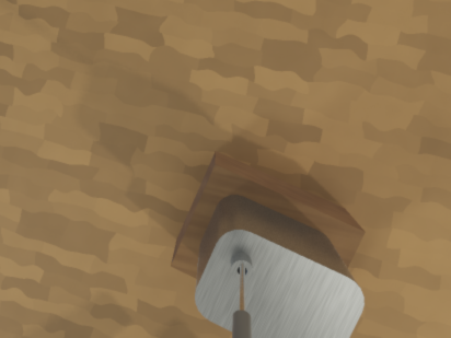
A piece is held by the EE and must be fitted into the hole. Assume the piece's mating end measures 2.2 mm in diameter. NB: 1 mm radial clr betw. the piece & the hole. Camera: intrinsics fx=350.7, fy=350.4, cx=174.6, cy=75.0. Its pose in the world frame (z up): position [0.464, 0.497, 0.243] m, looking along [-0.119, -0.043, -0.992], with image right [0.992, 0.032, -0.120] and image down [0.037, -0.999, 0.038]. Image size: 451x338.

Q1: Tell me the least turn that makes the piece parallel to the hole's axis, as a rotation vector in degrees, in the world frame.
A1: [-9, 4, 0]
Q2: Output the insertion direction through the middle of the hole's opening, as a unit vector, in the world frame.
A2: [0.00, 0.00, -1.00]
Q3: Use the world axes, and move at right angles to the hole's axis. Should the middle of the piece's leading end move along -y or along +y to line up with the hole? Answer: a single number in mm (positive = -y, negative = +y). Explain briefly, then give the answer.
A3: Move right ≈ -0.6 mm, along [0.99, 0.16, 0.00]
Move to the far side ≈ 4.5 mm, along [0.16, -0.99, 0.00]
y: -0.6 × 0.16 + 4.5 × -0.99 = -4.6 mm
Answer: +4.6
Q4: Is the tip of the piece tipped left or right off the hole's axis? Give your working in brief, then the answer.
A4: Tip at (242, 261)
30 mm back along its center line: (241, 318)
If it were straight, that would be at (248, 307)
The difference has a component of 7.5 px left
At about 2.72 px/mm, that's 7.5 / 2.72 = 2.8 mm
Its rear end leans asin(2.8 / 30) = 5° that way, so its tip points right
Answer: right
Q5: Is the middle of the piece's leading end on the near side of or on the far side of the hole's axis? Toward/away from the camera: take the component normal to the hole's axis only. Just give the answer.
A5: near side
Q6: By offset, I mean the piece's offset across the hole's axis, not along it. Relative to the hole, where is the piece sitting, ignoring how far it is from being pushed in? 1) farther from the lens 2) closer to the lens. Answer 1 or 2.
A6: 2
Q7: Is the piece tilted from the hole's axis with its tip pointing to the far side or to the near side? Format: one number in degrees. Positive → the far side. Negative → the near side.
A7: -9
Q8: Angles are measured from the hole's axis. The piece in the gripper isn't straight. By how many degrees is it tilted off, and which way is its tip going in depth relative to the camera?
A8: 9°, tip toward the camera
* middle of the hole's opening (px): (242, 270)
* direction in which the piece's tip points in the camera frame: [0.19, -0.20, 0.96]
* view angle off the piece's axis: 39°
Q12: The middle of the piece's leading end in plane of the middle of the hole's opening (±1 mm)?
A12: yes
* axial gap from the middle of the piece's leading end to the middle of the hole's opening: 0.2 mm
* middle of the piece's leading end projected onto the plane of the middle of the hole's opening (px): (242, 261)
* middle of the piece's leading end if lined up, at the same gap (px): (242, 271)
